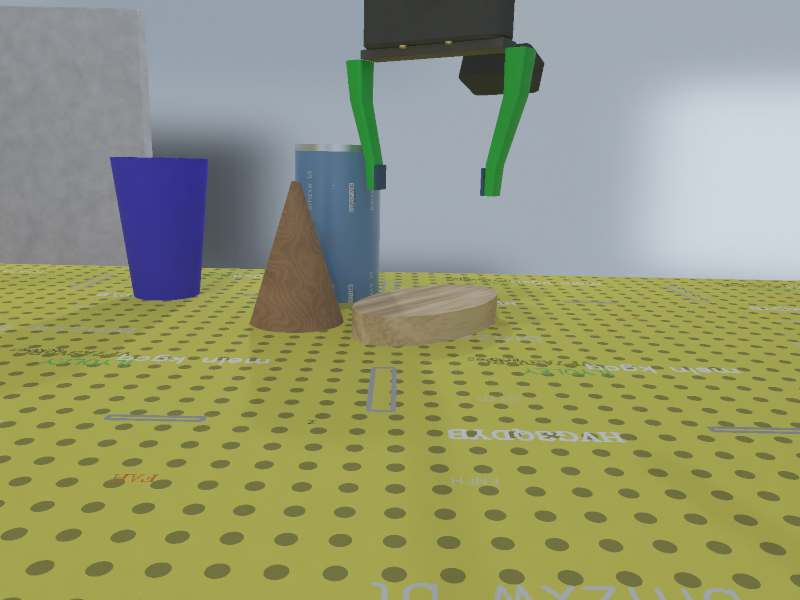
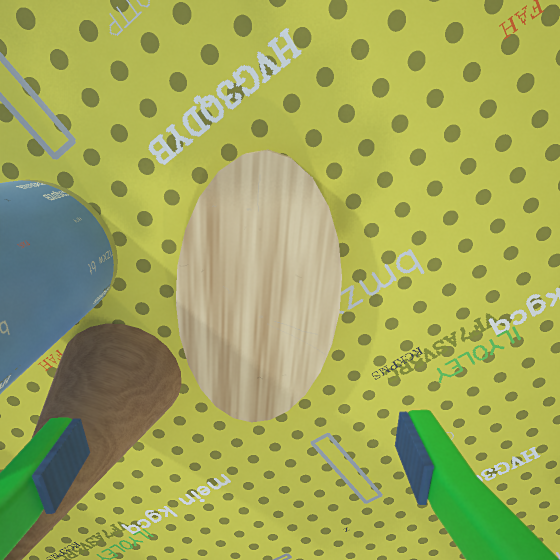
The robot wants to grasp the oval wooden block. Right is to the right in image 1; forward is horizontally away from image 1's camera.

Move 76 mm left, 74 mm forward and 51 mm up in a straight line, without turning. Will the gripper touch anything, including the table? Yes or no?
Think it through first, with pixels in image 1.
Path of the gripper's tip: [430, 192] to [328, 116]
Height above the table: 91 mm to 143 mm
After 21 mm, a finger hits the can at [354, 144].
Answer: Yes
